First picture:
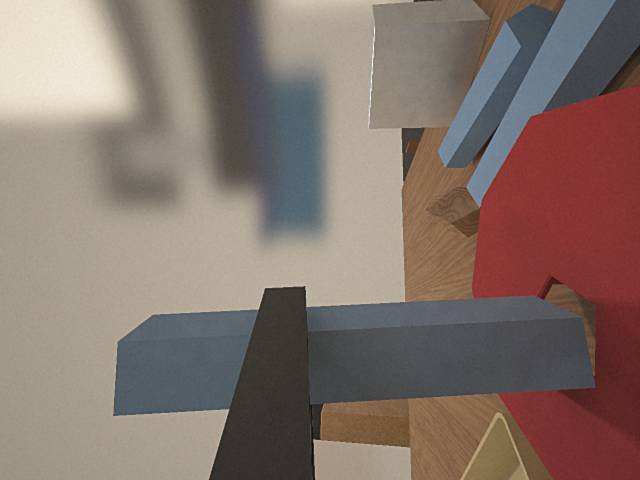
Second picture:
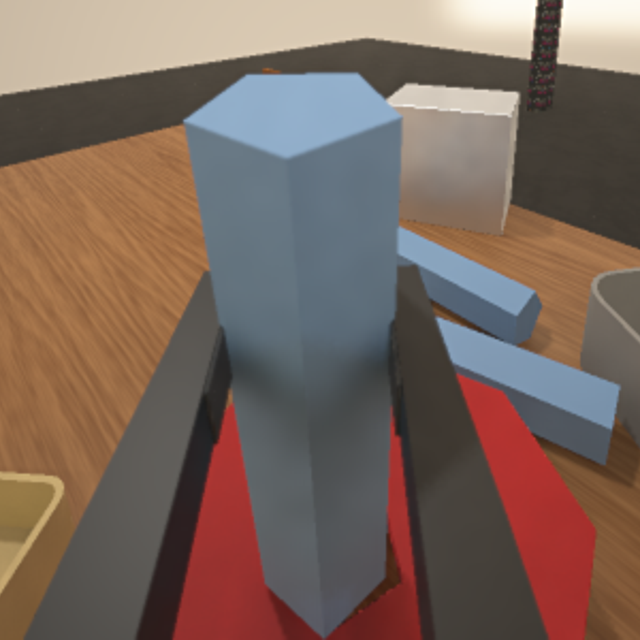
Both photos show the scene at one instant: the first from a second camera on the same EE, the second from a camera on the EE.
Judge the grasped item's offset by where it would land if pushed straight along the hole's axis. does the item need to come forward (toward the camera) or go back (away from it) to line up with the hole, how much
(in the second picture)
back, 2.6 mm

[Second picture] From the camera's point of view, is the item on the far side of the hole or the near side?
The near side

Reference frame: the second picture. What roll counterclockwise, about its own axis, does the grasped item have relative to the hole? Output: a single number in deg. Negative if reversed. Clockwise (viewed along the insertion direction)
9

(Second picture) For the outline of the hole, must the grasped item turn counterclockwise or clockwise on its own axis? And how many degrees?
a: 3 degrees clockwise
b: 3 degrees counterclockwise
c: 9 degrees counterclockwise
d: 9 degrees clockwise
d

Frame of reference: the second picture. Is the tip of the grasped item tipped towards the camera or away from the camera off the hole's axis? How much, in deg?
8 degrees away
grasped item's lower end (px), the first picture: (552, 343)
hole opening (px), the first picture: (559, 327)
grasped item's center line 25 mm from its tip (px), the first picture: (475, 347)
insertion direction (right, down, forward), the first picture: [0.99, 0.01, -0.10]
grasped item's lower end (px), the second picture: (325, 557)
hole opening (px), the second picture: (342, 550)
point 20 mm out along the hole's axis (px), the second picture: (340, 497)
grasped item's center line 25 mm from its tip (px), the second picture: (322, 503)
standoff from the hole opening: 2.4 mm
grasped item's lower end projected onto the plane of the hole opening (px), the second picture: (326, 563)
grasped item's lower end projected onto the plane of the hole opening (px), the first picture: (560, 344)

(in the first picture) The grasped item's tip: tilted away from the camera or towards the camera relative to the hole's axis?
away

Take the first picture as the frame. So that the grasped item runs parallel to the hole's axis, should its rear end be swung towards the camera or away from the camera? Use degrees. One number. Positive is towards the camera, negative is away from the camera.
-6
